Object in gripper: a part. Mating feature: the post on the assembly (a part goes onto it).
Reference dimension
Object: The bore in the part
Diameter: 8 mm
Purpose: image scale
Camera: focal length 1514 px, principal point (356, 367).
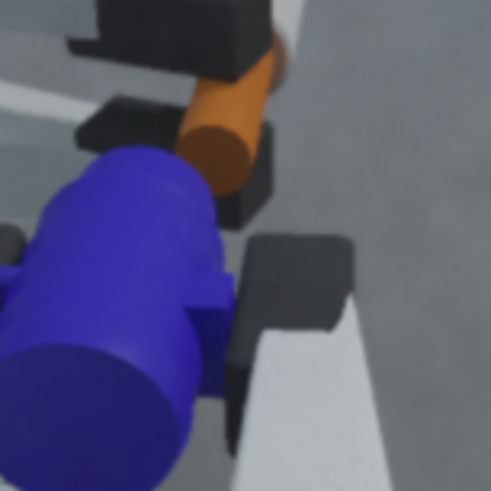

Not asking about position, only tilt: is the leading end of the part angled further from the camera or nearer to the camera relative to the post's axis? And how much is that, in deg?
0°
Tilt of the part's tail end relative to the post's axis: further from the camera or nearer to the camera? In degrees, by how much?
0°
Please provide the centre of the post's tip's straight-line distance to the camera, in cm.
14.5 cm
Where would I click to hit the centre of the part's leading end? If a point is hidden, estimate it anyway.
(143, 210)
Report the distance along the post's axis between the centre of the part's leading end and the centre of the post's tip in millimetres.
8 mm
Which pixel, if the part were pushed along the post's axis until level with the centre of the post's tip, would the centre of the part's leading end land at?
(156, 169)
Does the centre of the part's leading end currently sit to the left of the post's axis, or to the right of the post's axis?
Left
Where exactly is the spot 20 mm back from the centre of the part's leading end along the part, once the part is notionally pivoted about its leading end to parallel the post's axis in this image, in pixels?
(105, 330)
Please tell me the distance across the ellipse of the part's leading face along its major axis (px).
146
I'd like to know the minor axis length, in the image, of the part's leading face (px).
124
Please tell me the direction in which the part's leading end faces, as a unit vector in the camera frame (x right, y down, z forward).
[0.03, -0.57, 0.82]
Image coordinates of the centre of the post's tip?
(213, 160)
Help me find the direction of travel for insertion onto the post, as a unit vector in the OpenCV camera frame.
[0.04, -0.56, 0.82]
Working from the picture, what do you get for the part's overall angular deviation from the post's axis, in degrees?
0
